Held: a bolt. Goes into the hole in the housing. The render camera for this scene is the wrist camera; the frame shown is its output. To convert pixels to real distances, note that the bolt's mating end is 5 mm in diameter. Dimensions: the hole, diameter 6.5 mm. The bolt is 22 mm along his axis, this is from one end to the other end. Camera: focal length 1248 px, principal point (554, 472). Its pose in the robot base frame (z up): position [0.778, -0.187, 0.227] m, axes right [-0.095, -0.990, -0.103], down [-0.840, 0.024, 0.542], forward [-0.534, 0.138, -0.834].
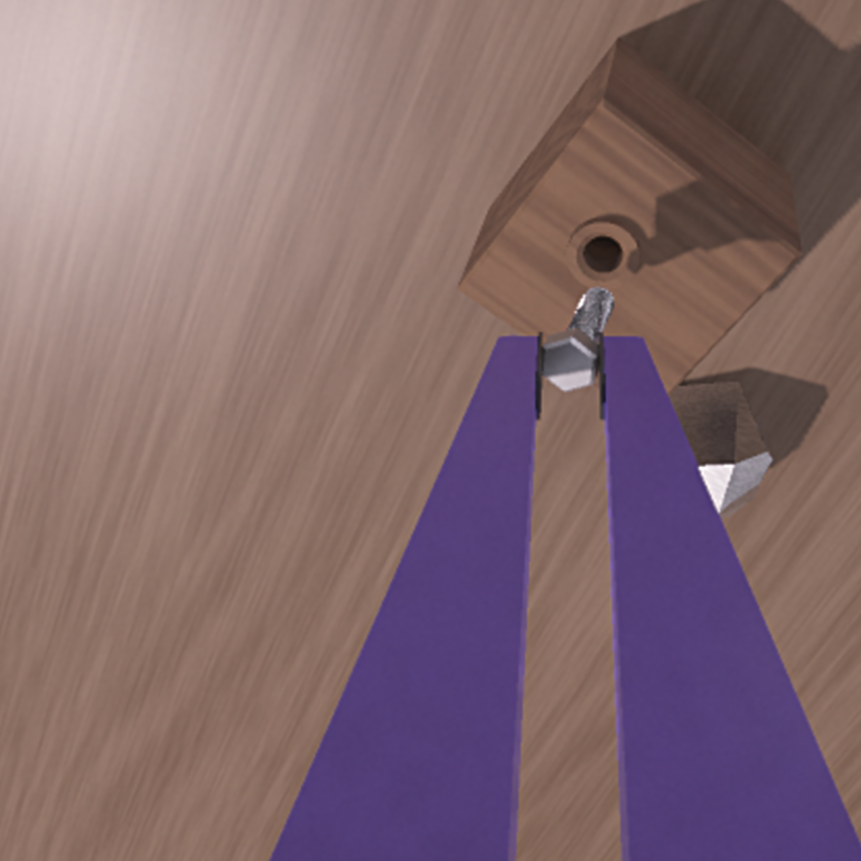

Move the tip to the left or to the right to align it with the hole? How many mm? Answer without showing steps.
1 mm left
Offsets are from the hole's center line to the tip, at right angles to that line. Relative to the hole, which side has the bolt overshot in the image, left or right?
Right
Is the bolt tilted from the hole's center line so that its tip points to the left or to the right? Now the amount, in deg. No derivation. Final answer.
7° right
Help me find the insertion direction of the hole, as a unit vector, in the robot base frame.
[0.00, 0.00, -1.00]
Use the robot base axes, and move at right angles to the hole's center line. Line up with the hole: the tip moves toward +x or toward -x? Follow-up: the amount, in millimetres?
3 mm +x
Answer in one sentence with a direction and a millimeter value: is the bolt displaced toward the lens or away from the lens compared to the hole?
It is displaced 3 mm away from the lens.
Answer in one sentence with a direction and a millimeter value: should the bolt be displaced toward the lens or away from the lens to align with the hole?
It should be displaced 3 mm toward the lens.
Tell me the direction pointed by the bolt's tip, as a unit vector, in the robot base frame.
[-0.01, -0.13, -0.99]
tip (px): (599, 301)
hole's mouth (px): (602, 257)
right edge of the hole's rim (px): (622, 260)
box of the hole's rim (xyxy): [582, 238, 622, 275]
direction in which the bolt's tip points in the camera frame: [0.23, -0.53, 0.82]
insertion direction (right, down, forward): [0.10, -0.54, 0.83]
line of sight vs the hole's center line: 23°
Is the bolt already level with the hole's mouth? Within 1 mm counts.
no
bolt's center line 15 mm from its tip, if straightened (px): (591, 345)
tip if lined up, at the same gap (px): (598, 282)
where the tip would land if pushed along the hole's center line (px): (603, 275)
